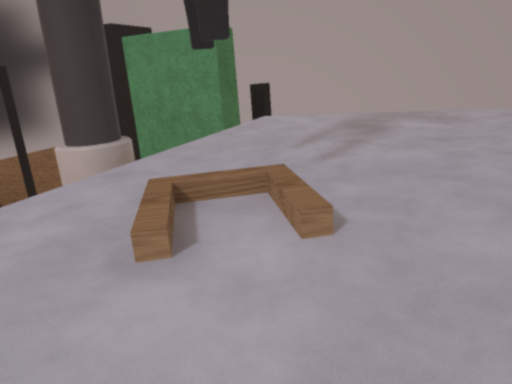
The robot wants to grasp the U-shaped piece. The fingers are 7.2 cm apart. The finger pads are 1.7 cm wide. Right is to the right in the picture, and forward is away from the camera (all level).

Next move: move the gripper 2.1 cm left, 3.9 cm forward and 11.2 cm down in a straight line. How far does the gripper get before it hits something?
About 9.8 cm
